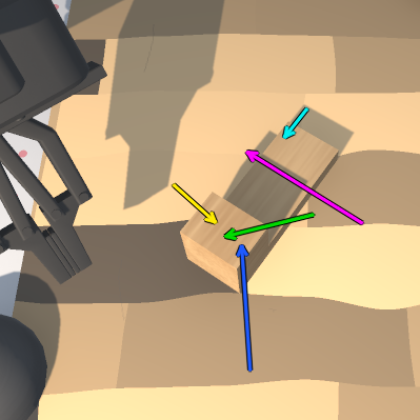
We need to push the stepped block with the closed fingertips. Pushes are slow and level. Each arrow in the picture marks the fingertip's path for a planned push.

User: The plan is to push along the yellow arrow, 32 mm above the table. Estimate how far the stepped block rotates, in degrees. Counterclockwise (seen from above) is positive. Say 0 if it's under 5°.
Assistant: 14
